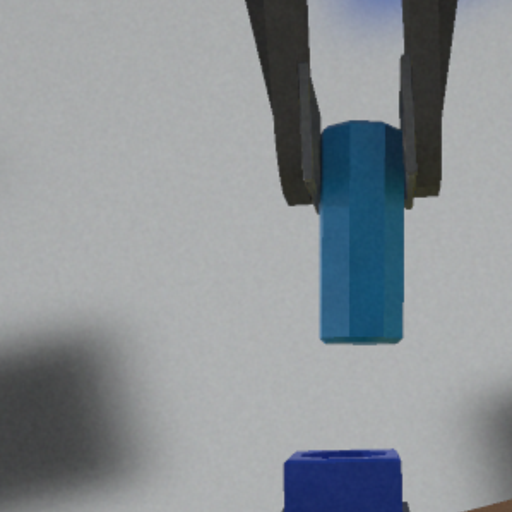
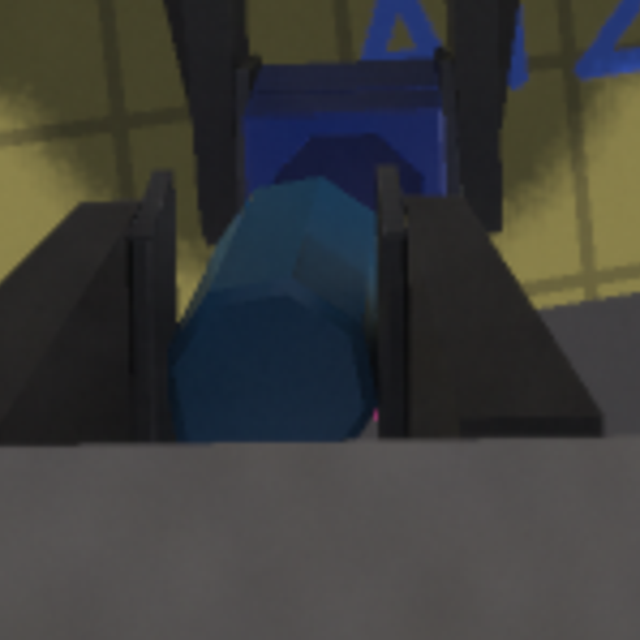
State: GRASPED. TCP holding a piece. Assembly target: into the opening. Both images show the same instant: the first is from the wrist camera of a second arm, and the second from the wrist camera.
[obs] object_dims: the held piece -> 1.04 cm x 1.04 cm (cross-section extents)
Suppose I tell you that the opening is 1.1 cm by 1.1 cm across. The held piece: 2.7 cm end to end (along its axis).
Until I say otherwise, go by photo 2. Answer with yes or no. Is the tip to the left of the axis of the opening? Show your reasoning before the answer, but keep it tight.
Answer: Tip at (304, 259), opening at (347, 211)
Gap along the axis ≈ 14.2 mm
Pushed straight in, it lands at (312, 208)
Its miss has a component of 35.1 px to the left
Scale that way ≈ 13.99 px/mm
Offset = 35.1 / 13.99 = 2.5 mm
=> yes
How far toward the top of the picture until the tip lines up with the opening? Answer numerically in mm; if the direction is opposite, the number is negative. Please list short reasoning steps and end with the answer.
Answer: Tip at (304, 259), opening at (347, 211)
Gap along the axis ≈ 14.2 mm
Pushed straight in, it lands at (312, 208)
Its miss has a component of 3.4 px toward the top of the picture
Scale that way ≈ 13.83 px/mm
Offset = 3.4 / 13.83 = 0.2 mm
=> -0.2
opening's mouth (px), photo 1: (343, 454)
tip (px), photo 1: (360, 343)
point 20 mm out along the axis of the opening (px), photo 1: (340, 299)
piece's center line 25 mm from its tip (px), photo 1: (361, 148)
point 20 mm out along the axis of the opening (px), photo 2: (341, 288)
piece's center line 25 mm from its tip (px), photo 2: (271, 375)
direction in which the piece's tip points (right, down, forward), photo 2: [0.06, -0.04, 1.00]
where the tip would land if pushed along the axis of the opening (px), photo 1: (363, 453)
